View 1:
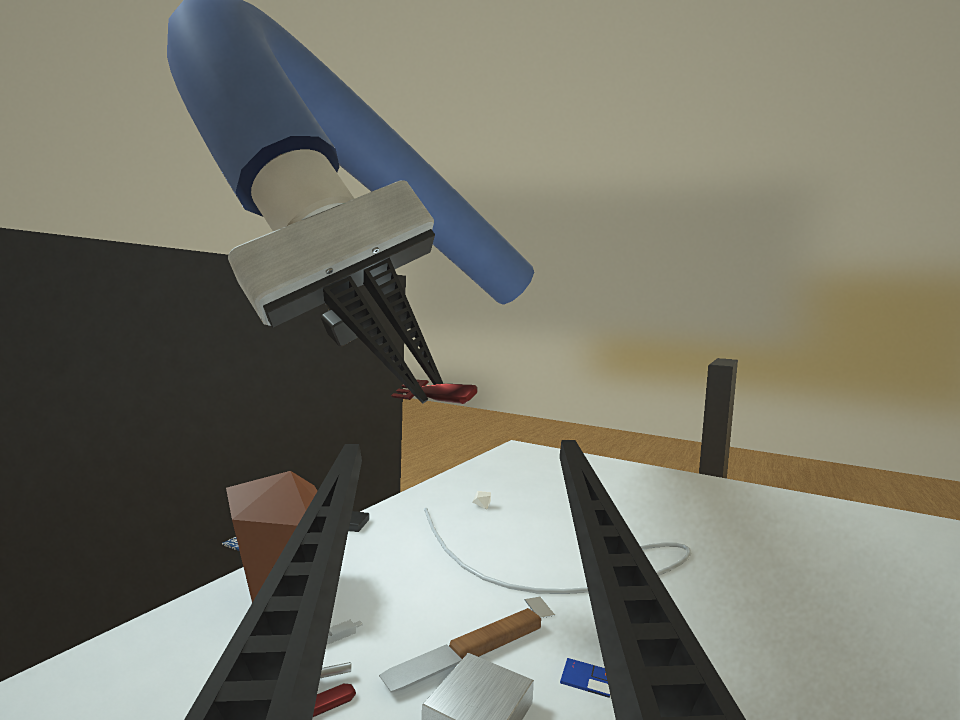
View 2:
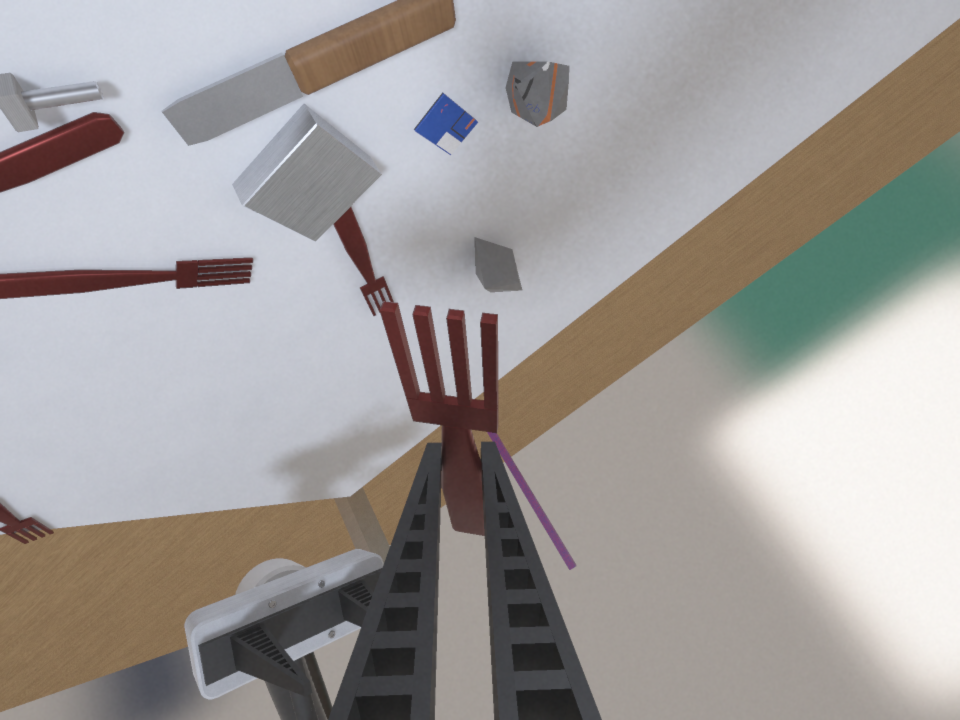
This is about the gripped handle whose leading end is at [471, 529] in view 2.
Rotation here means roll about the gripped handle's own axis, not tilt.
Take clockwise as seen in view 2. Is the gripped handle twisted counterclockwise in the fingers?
no
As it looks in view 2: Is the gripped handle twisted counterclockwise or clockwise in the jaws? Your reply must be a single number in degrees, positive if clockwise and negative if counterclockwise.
11.7
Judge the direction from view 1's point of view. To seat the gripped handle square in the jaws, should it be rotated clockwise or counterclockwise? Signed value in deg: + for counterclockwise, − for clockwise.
-11.7
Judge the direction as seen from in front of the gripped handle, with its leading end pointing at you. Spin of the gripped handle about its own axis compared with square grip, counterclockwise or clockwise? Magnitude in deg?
counterclockwise, 11.7°
